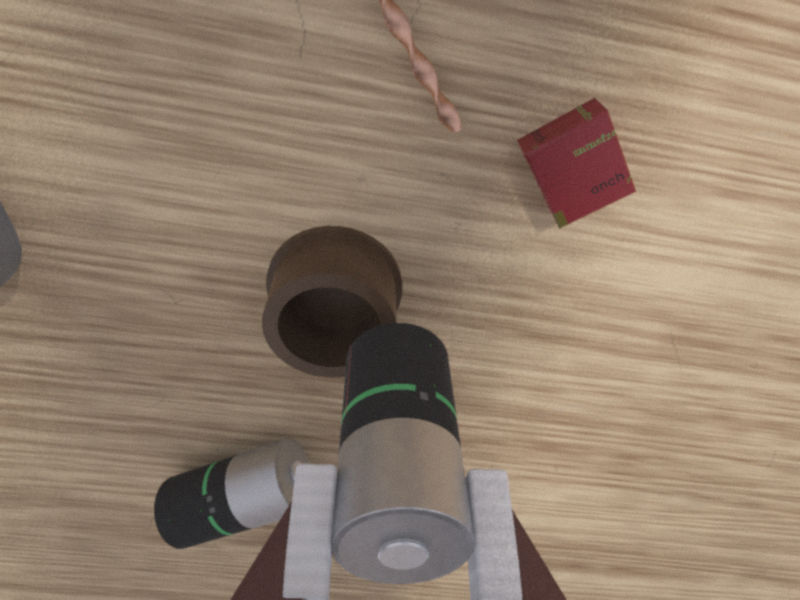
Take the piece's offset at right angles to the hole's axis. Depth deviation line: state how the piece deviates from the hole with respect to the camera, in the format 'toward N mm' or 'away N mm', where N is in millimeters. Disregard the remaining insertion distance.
away 4 mm

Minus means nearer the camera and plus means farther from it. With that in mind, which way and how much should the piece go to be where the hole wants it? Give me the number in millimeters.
-4 mm

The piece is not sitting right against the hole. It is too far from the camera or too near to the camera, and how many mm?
Too far from the camera, by 4 mm.

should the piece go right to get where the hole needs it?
no
